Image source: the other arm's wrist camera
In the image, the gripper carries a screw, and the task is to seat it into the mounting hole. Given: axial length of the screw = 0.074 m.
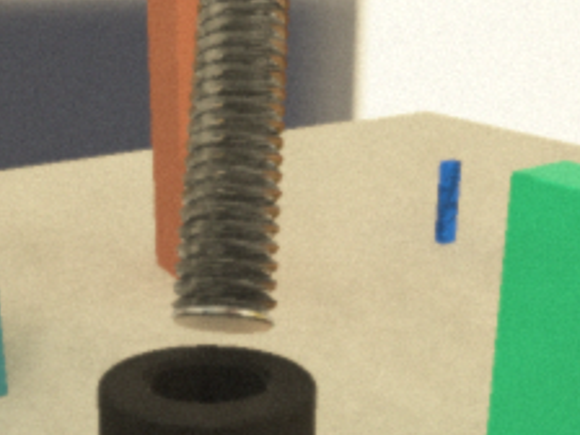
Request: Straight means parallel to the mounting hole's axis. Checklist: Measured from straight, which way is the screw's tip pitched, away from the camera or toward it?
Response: The tip is pitched 26° toward the camera.

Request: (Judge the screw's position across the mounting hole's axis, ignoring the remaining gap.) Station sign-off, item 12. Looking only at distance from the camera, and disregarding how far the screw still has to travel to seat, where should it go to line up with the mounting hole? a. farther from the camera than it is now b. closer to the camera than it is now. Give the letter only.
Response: b

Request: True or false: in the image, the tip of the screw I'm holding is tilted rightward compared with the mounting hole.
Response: False

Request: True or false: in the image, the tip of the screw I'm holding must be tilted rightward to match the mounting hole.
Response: True

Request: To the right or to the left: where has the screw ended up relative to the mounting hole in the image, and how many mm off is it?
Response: To the right, 1.6 mm

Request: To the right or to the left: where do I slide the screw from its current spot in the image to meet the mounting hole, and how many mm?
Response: To the left, 1.6 mm
